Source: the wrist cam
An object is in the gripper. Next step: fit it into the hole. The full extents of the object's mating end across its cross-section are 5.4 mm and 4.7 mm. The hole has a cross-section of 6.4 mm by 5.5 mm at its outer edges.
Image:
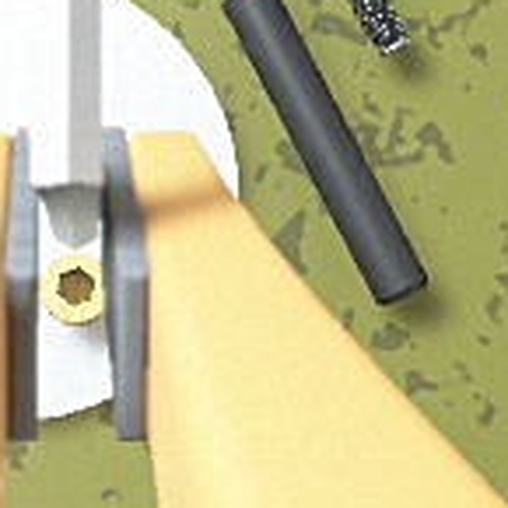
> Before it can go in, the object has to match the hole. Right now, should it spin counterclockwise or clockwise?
clockwise
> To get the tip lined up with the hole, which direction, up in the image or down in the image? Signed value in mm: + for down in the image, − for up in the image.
-4
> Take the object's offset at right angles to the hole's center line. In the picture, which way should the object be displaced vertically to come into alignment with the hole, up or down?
Up
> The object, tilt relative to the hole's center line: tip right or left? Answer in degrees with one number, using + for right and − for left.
1
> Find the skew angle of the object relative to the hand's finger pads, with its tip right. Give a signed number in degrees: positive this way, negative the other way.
1
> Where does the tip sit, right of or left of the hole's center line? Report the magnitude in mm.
1 mm left
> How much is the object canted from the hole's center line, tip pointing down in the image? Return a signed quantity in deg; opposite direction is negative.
-5
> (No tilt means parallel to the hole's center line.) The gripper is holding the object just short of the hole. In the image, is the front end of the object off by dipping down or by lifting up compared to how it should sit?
up
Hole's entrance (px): (76, 286)
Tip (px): (75, 226)
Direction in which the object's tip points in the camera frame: [0.02, 0.08, 1.00]
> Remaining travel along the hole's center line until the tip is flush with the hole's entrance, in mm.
Can't tell exactly when looking along the axis: roughly 76 to 107 mm. A look from the side would help.
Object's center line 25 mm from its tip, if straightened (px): (77, 187)
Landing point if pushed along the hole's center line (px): (71, 311)
